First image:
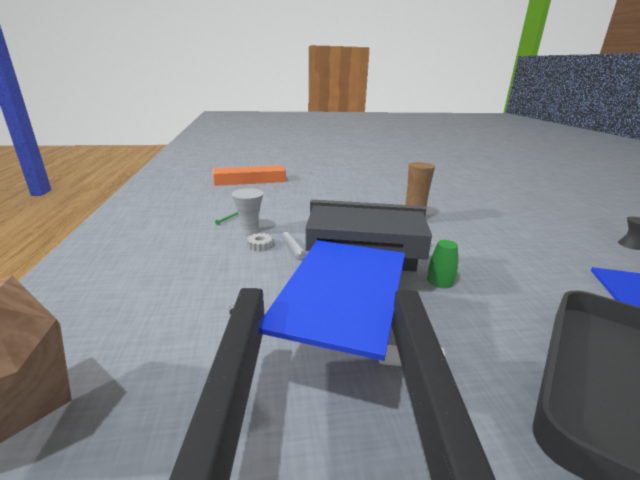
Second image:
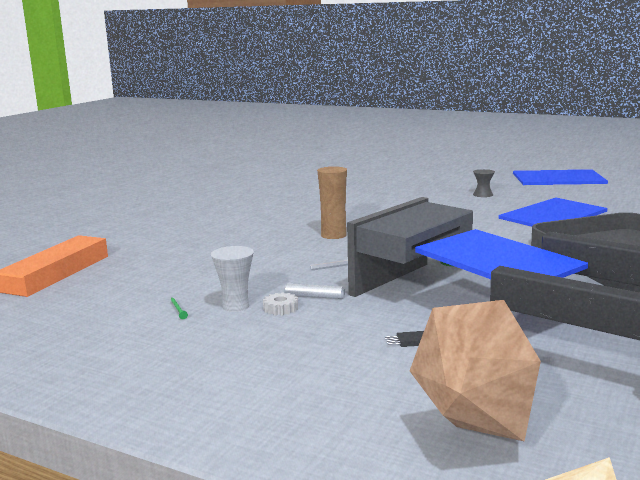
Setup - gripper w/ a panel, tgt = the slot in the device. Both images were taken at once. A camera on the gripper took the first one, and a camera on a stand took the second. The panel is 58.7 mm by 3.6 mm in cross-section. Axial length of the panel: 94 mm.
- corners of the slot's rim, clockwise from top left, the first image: (316,238), (403,243), (402,249), (316,243)
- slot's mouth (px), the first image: (359,243)
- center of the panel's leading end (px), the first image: (359,248)
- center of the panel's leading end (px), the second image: (446,240)
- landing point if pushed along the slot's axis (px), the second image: (436,238)
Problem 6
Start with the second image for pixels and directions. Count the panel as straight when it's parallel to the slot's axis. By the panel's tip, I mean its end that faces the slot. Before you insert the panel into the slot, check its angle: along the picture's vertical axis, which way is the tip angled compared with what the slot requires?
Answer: Up
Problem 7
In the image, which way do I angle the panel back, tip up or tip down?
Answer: Tip down
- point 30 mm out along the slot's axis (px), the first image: (358,265)
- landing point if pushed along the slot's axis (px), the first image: (359,243)
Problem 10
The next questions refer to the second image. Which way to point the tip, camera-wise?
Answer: Toward the camera.
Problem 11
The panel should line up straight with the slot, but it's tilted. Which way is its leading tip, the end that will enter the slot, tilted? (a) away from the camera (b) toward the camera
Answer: a
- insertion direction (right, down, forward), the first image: [0.10, -0.43, 0.90]
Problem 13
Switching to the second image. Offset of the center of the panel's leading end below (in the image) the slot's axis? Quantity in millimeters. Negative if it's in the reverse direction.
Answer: 0.0
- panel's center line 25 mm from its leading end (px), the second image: (472,248)
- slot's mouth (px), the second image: (436,238)
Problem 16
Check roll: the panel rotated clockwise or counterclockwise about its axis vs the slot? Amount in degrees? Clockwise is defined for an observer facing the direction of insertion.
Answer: 1 degree counterclockwise
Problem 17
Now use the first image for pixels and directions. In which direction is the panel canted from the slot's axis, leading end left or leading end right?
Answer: right
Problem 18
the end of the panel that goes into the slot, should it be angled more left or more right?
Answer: left
